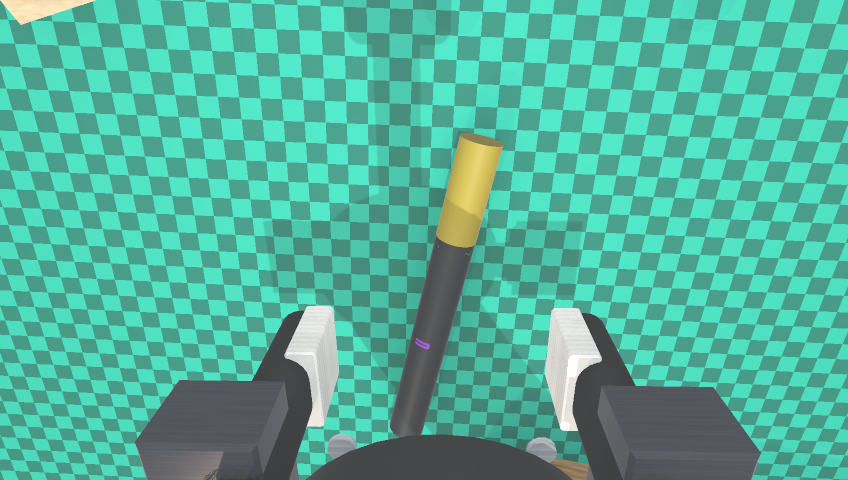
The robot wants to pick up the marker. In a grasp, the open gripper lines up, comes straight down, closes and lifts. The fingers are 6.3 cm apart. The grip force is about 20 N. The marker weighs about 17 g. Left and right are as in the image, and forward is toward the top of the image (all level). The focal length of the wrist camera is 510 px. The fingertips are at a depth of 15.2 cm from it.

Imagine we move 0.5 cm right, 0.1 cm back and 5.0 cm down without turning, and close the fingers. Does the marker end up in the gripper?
No.

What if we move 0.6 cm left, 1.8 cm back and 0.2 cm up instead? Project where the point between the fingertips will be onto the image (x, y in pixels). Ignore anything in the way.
[420, 394]

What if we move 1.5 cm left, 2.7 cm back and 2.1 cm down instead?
[398, 369]

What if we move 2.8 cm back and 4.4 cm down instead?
[440, 335]

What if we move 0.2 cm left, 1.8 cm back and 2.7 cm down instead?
[435, 338]

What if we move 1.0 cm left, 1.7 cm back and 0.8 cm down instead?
[409, 370]

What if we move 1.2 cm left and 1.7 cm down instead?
[405, 311]
